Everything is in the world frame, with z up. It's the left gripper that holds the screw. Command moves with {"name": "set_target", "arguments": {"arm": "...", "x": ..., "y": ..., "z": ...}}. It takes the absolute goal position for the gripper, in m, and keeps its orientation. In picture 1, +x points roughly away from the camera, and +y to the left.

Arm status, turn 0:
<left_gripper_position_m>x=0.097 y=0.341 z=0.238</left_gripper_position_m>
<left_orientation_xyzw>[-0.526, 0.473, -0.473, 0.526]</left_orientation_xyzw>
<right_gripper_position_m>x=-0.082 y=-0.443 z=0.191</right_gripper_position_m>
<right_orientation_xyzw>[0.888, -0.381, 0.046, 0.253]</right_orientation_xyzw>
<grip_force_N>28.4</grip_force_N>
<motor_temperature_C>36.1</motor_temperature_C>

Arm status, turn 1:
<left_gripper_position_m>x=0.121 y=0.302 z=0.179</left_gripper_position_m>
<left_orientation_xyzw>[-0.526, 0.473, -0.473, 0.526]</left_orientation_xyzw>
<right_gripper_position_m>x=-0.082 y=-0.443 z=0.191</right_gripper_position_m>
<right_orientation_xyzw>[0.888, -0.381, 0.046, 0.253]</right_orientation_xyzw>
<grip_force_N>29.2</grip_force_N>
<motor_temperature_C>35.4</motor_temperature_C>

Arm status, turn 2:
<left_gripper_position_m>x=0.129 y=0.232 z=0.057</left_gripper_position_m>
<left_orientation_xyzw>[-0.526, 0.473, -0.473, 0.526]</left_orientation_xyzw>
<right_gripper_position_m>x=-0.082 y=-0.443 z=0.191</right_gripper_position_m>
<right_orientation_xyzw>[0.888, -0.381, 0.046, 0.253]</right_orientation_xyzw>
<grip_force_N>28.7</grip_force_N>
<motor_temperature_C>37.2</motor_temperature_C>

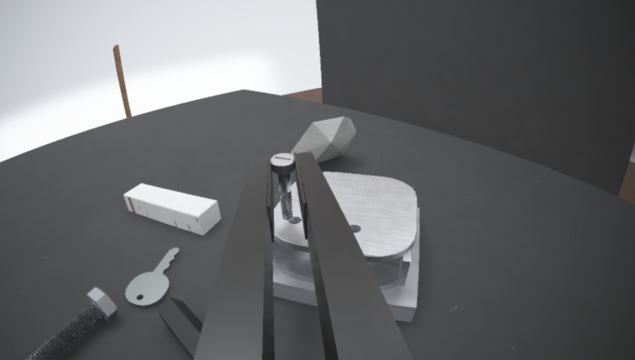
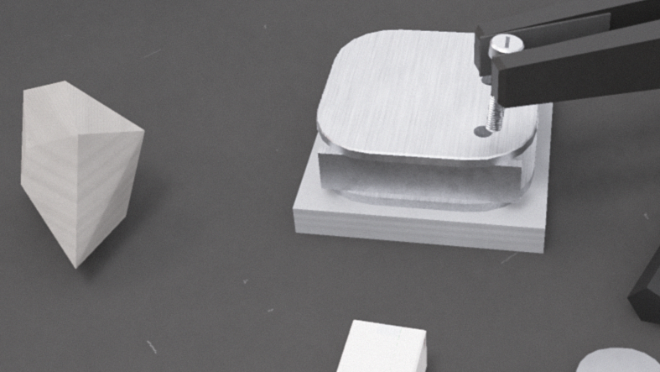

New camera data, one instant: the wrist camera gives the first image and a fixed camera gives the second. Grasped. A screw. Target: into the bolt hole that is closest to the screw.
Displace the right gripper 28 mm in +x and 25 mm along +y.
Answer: {"name": "set_target", "arguments": {"arm": "right", "x": -0.054, "y": -0.418, "z": 0.191}}
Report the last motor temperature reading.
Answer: 37.2 C
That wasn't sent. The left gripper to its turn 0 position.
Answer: {"name": "set_target", "arguments": {"arm": "left", "x": 0.097, "y": 0.341, "z": 0.238}}
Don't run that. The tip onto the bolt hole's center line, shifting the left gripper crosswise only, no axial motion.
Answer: {"name": "set_target", "arguments": {"arm": "left", "x": 0.131, "y": 0.229, "z": 0.057}}
